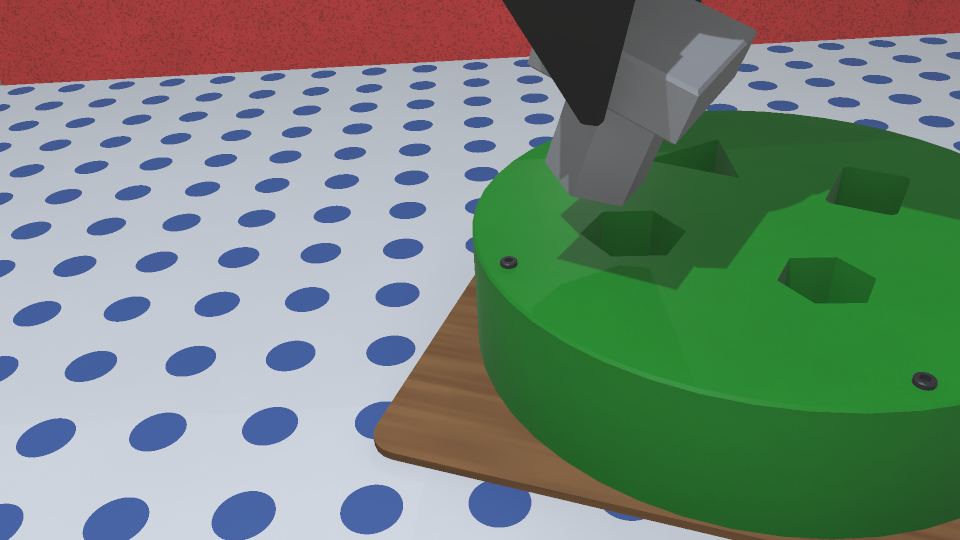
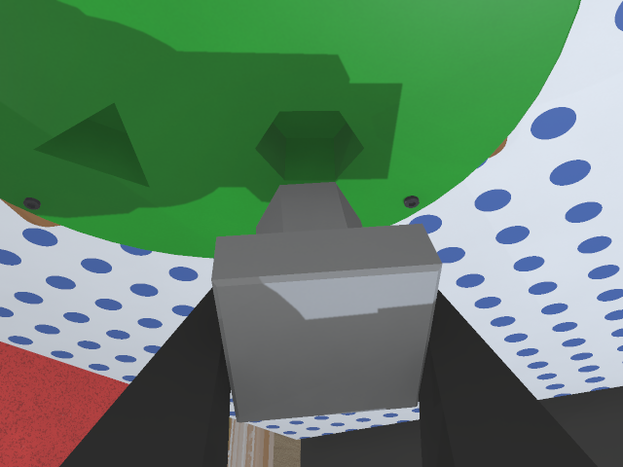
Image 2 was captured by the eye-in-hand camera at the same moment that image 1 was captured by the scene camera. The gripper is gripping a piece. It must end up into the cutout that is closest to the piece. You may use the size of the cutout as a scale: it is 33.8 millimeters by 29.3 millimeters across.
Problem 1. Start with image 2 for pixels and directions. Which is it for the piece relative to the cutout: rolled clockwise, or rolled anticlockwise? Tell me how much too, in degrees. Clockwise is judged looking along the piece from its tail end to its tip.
0°
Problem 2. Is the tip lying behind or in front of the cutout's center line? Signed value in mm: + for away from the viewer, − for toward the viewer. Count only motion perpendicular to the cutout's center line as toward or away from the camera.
+14.3
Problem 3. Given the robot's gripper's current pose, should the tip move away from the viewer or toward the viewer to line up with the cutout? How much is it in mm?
Toward, 14.3 mm
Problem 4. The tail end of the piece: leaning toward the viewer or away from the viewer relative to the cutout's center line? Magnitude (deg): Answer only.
Toward, 20°
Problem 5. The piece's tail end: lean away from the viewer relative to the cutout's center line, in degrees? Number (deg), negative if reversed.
-20
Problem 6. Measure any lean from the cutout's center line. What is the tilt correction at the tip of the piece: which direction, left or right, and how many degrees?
Right, 5°
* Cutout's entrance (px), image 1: (632, 232)
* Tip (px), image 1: (594, 171)
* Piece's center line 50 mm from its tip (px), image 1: (650, 33)
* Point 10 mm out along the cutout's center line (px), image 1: (634, 204)
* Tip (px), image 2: (308, 223)
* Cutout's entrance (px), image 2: (309, 148)
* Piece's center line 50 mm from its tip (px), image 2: (326, 342)
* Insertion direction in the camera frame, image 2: [0.00, -0.83, 0.56]
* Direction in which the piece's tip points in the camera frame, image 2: [-0.09, -0.58, 0.81]
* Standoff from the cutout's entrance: 18.3 mm
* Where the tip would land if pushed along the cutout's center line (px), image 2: (308, 179)
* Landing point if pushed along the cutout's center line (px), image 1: (592, 222)
